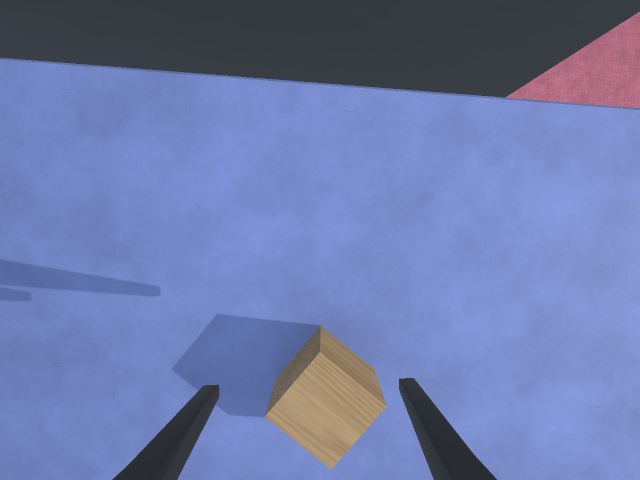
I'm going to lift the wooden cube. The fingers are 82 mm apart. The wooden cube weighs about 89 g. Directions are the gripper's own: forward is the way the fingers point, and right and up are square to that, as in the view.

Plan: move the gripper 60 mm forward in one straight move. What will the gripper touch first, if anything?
Nothing
